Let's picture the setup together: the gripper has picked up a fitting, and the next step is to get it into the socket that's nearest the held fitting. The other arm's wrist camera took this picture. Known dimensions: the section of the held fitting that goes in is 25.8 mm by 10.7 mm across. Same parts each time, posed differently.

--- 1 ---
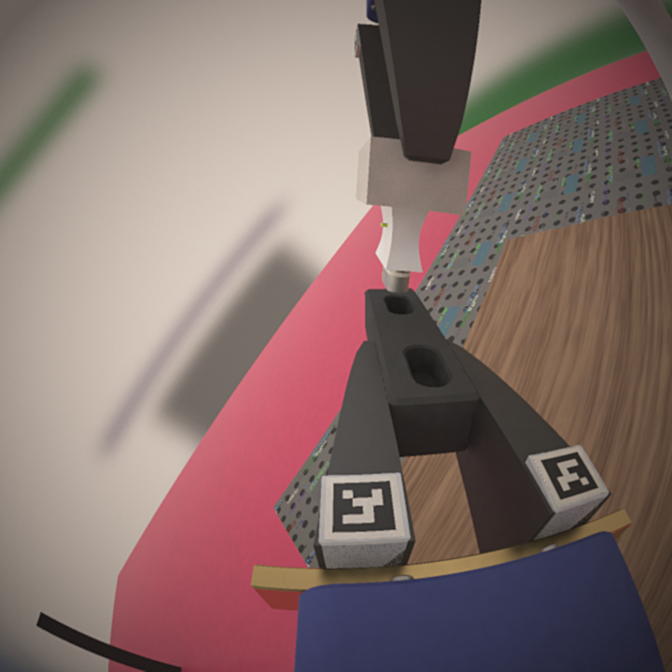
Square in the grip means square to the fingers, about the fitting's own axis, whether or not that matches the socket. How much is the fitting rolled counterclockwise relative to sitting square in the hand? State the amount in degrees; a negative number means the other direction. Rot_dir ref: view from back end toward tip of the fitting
0
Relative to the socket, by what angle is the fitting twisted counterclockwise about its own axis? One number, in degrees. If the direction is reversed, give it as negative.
1
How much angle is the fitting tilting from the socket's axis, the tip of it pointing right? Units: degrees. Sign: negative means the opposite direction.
-5
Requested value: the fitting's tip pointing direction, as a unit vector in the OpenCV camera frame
[-0.05, 0.90, 0.44]

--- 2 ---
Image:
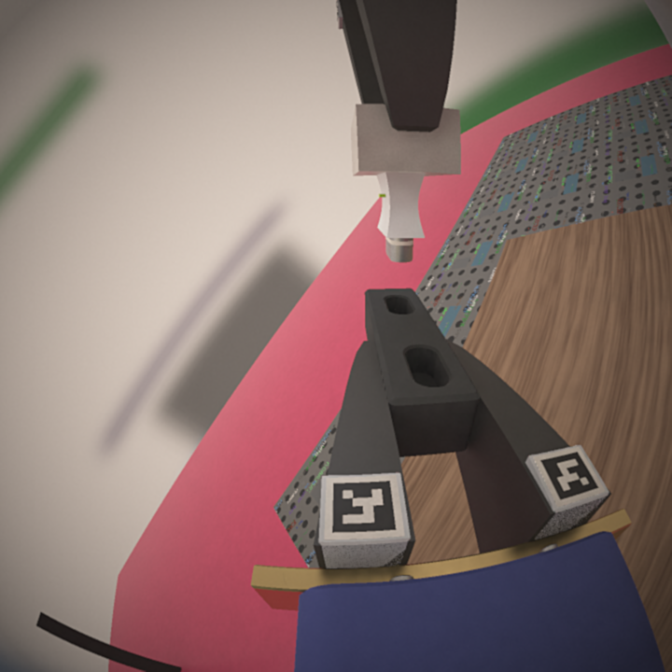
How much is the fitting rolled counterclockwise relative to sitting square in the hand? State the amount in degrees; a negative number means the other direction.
0
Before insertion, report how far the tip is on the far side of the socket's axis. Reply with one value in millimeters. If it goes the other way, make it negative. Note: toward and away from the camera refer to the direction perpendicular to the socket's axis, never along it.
-0.1
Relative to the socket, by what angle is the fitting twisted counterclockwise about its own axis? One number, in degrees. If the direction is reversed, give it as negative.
0
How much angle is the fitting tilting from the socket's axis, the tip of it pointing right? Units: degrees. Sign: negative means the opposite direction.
0
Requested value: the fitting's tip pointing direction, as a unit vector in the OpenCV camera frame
[0.04, 0.90, 0.44]

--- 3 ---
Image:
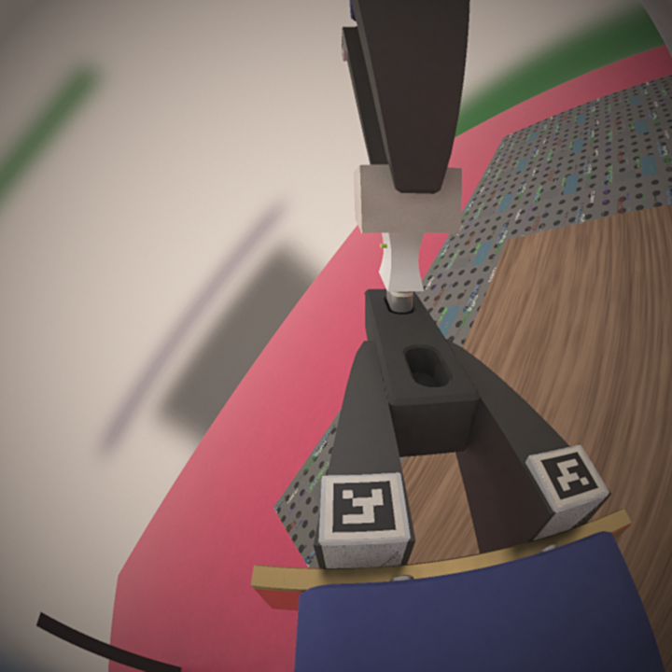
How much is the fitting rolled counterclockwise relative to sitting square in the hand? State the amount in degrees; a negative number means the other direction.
0
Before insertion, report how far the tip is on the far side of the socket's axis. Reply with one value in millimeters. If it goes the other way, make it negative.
0.0
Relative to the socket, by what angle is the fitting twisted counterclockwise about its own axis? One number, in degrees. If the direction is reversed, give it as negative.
0
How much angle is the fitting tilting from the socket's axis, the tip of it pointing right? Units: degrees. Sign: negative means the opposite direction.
0
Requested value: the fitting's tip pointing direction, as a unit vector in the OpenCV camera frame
[0.04, 0.90, 0.43]

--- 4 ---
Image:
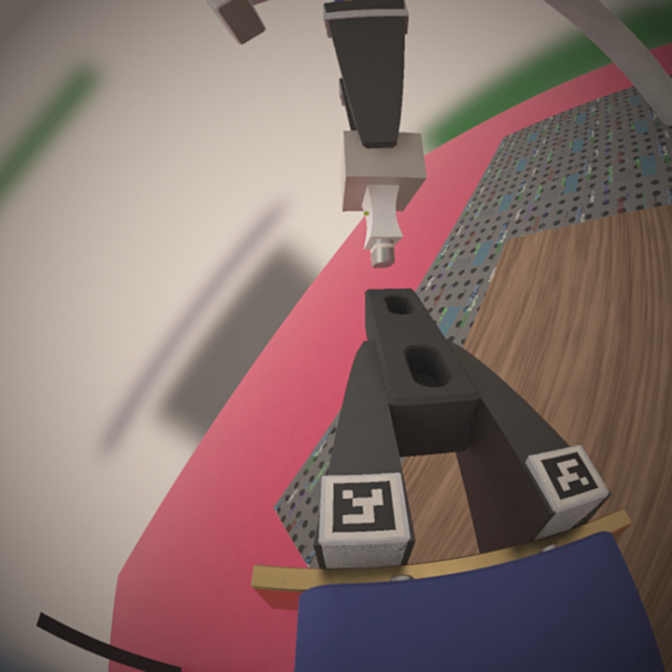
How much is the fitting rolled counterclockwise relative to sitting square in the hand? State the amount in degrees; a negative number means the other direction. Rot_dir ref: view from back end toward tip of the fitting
7
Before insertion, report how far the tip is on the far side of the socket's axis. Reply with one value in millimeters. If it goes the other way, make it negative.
18.3
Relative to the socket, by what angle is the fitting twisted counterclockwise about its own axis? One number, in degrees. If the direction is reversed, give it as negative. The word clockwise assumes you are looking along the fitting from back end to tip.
2
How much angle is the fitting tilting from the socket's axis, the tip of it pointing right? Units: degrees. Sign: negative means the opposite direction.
3
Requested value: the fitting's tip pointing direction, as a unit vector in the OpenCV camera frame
[0.03, 1.00, 0.07]

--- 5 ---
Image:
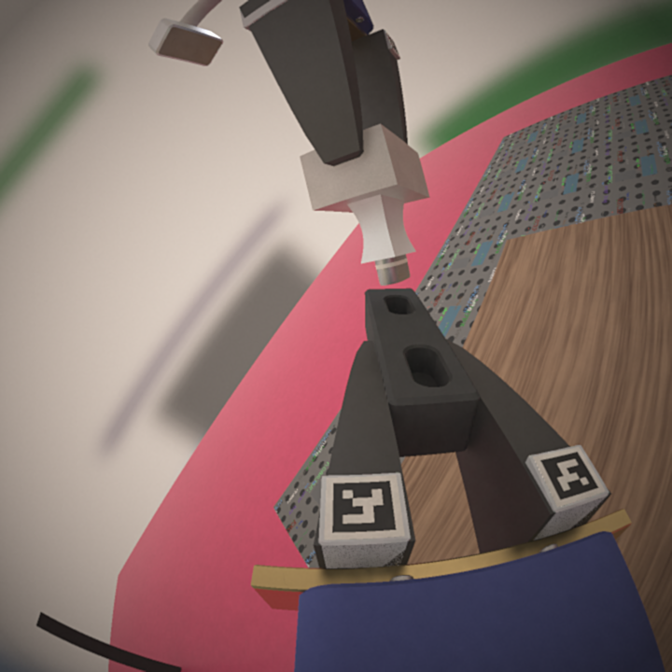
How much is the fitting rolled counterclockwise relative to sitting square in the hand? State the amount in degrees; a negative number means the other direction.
0
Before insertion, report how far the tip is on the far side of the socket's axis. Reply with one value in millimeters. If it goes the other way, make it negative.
-1.4
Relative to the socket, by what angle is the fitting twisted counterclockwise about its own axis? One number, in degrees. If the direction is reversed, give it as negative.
-27
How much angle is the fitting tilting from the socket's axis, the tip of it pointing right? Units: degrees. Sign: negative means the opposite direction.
13
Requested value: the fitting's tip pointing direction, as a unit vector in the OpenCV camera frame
[0.23, 0.95, 0.21]

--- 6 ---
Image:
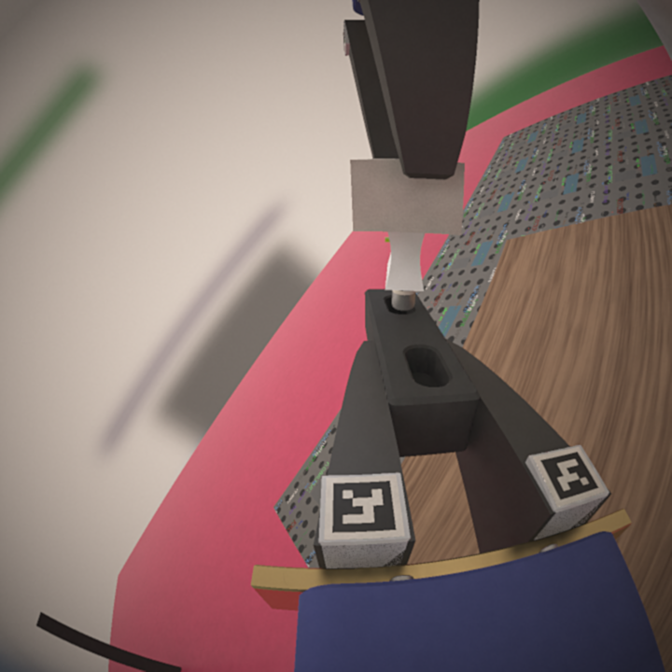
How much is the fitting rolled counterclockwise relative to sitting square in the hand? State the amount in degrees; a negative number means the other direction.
-10
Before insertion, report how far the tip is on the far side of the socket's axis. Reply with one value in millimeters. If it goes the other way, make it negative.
-5.1
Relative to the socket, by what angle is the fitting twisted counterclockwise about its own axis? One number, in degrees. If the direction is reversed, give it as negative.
-10
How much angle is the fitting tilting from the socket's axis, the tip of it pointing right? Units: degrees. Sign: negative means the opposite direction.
-1
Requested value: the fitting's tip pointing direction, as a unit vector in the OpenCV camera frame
[0.05, 0.86, 0.52]

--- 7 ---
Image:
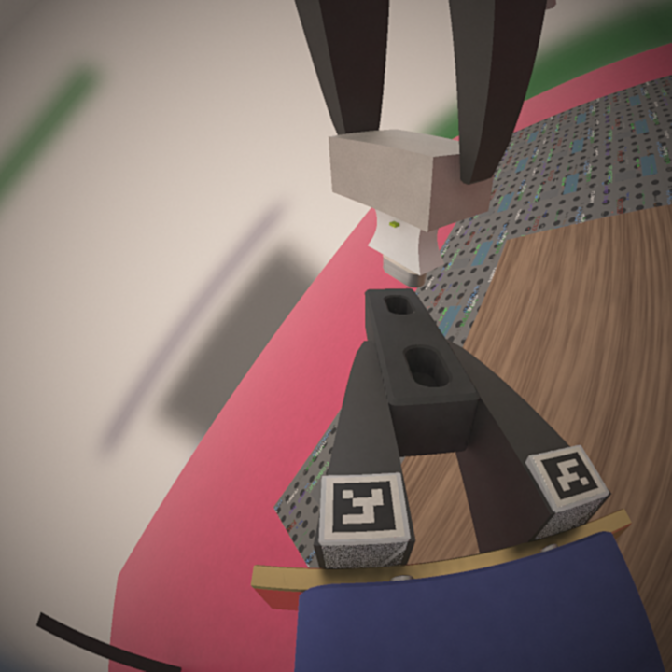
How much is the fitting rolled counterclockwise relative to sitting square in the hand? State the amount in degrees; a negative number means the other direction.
-3
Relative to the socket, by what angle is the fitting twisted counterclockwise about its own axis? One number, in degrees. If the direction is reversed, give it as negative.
35
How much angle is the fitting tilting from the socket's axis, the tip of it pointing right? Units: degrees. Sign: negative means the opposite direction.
-2
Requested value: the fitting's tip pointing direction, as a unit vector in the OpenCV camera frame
[0.06, 0.73, 0.68]

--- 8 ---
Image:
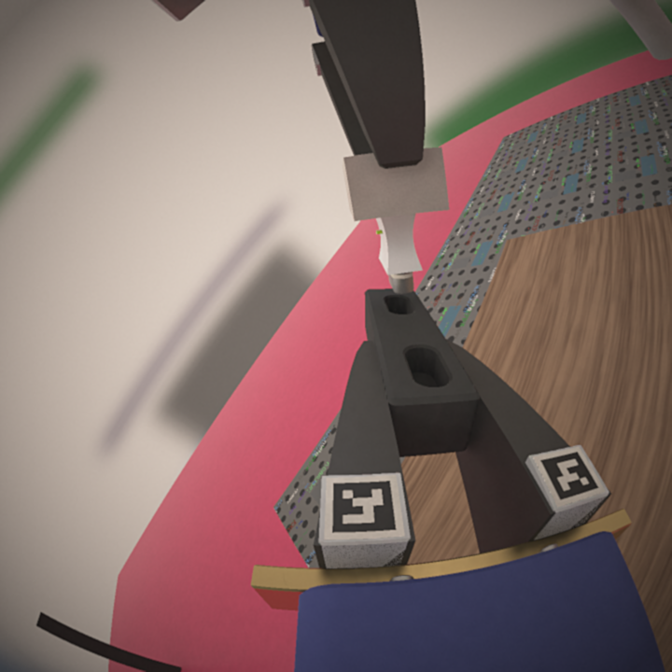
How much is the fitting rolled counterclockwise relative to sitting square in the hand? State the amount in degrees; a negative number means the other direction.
0
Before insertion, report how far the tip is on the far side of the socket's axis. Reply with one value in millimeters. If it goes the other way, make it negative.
7.6
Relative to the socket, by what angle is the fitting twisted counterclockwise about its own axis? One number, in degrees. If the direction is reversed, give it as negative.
0
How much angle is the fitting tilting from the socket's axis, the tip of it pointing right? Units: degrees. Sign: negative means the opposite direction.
7
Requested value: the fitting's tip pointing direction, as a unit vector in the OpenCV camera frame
[0.17, 0.88, 0.44]
